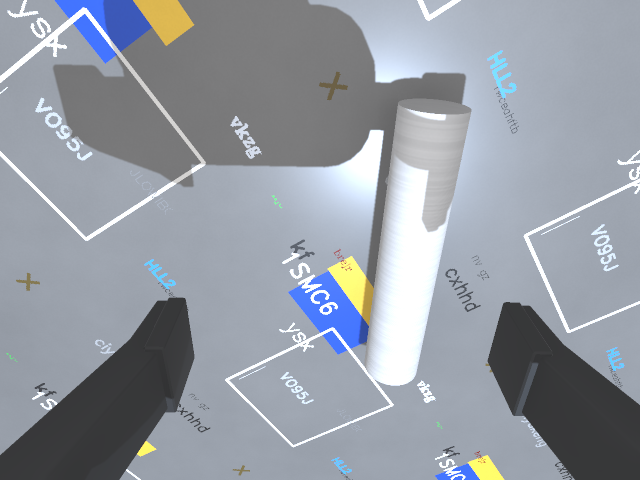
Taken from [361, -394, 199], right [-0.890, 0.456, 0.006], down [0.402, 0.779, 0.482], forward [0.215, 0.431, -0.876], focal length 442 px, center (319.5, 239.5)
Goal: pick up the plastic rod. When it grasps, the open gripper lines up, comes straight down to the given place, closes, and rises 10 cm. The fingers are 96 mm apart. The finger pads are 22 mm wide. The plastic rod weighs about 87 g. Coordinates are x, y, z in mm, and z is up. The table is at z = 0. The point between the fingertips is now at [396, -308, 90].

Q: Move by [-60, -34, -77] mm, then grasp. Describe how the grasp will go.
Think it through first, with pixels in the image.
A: Open fingertips: [311, 92] and [546, 97]
Their height above the table: 13 mm
Way in: clear.
The fingers overlap it by 16 mm from their tips.
Width at the pads: 28 mm
Once gripped, the pads press on it head-on.
Weight: about 87 g
Center of mass: [408, 256], 70 mm horizontally from the middle of where it's gripped
The pads can hold that.
Answer: It's held firmly, and lifts cleanly.

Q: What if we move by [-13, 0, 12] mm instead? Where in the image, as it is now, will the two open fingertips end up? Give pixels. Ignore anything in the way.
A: [218, 339] and [552, 343]
